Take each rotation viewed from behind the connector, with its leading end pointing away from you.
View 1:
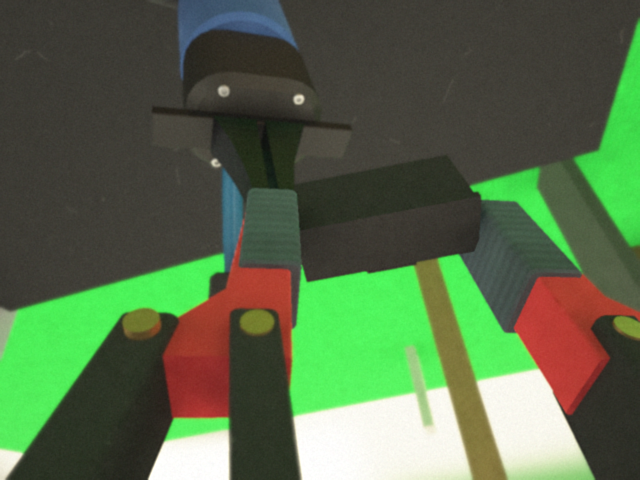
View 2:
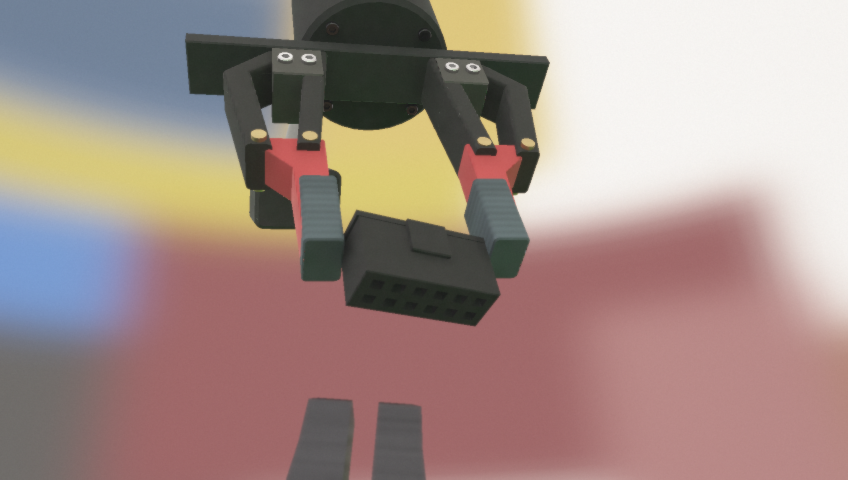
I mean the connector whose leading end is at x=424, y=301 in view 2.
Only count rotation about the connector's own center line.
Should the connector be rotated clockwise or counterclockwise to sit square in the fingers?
clockwise
